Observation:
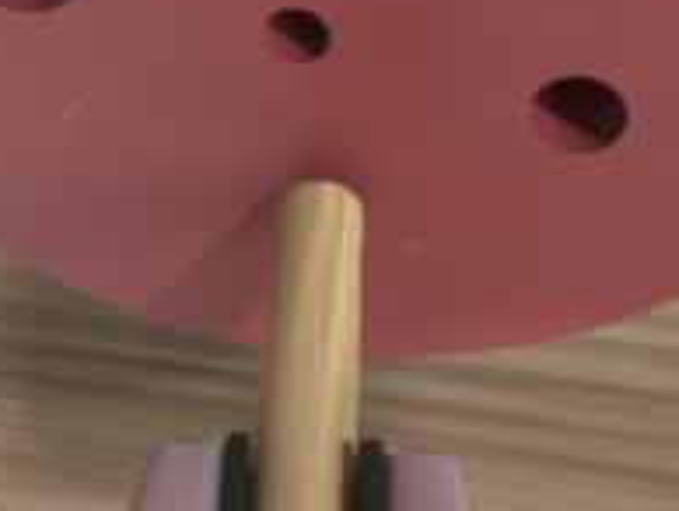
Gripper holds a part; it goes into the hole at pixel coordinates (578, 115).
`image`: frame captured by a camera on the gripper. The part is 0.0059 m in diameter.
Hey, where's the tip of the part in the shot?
[319, 212]

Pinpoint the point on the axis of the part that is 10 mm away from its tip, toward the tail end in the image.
[310, 348]

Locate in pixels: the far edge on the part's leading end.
[318, 242]

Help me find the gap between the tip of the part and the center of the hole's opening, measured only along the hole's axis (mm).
1.4 mm

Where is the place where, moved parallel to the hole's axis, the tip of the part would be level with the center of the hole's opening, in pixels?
[322, 197]

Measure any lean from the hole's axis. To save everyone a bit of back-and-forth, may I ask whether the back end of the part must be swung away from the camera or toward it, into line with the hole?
Toward

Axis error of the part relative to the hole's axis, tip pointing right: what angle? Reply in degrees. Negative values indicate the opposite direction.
-6

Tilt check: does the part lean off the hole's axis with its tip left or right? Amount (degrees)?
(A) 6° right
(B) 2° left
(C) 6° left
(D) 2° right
C

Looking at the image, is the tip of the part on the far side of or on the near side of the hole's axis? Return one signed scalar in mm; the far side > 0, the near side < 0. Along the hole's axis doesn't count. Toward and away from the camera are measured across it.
9.8

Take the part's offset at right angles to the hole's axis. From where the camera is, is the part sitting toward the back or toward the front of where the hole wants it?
back
